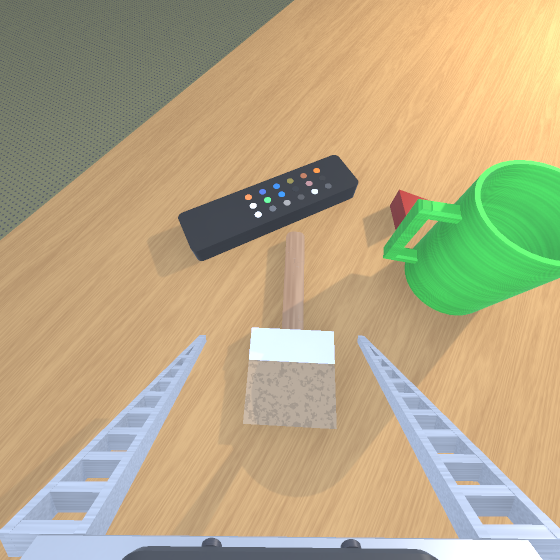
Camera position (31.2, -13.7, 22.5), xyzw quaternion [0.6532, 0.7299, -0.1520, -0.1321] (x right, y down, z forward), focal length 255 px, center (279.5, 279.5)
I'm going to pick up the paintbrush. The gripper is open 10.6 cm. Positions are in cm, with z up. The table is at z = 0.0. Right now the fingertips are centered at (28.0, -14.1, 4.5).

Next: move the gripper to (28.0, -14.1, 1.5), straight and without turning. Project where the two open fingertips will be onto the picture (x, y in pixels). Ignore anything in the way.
(216, 345) and (347, 345)

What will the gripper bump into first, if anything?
Nothing

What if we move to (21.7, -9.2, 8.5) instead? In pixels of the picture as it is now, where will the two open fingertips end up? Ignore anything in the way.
(284, 236) and (450, 236)

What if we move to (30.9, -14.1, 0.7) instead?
(210, 383) and (344, 384)

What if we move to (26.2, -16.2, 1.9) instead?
(193, 319) and (322, 320)

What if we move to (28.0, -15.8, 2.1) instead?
(193, 341) and (327, 342)

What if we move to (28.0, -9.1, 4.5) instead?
(276, 346) and (430, 347)

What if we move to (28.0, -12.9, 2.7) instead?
(227, 344) and (366, 345)

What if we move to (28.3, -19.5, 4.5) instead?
(129, 334) and (279, 335)
